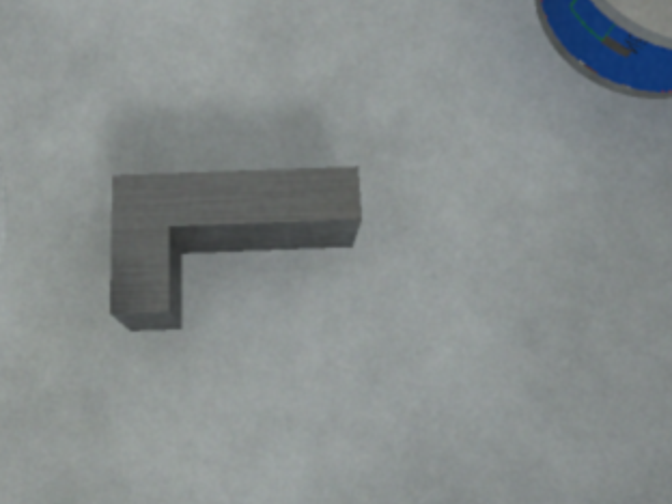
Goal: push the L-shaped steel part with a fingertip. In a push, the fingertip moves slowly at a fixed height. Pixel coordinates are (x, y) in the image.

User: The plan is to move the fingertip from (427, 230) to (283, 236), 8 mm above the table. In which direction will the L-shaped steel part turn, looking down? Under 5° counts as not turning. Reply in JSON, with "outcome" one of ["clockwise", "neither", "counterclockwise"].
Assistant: {"outcome": "neither"}
